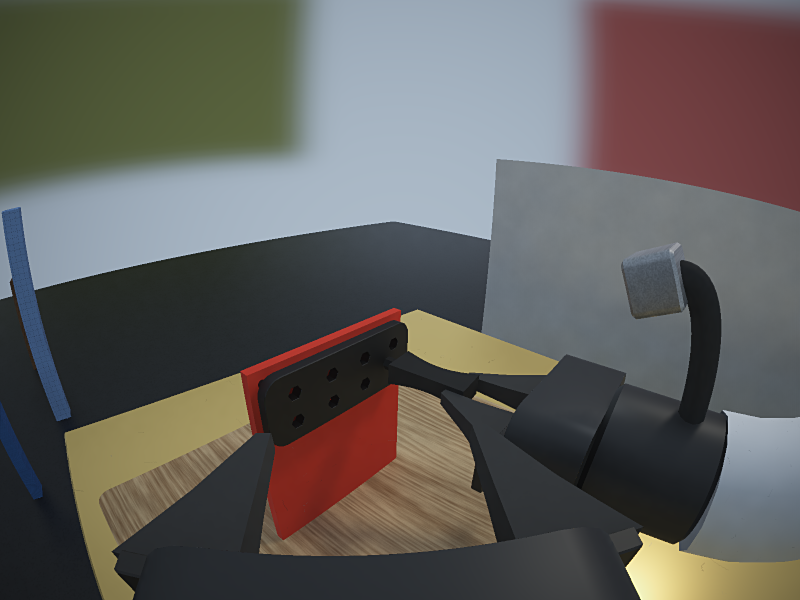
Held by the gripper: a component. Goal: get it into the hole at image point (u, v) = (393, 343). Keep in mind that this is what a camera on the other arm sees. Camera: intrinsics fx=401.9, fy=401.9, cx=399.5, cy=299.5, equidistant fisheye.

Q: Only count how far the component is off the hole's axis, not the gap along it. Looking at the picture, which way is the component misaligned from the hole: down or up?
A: Down
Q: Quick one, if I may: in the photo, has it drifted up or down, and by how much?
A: Down, 13 mm
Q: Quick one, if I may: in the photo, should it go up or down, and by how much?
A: Up, 13 mm
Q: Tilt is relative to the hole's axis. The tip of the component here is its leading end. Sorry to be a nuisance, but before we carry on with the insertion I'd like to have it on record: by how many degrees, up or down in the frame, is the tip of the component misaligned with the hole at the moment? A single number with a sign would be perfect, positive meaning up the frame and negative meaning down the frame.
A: -2°
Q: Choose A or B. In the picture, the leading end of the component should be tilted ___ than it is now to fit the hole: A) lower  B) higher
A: B
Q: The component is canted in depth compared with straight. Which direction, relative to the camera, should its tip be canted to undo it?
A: Away from the camera
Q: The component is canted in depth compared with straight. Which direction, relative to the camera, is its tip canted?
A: Toward the camera
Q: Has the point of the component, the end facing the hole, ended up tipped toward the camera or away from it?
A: Toward the camera
